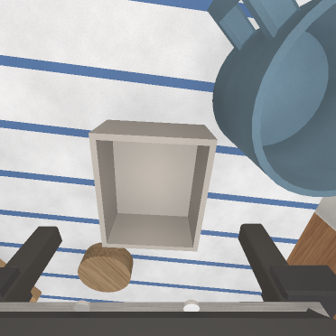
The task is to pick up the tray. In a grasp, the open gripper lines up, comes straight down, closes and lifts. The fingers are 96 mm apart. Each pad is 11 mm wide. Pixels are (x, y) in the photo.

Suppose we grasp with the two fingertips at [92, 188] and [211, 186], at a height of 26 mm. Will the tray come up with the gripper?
Yes.
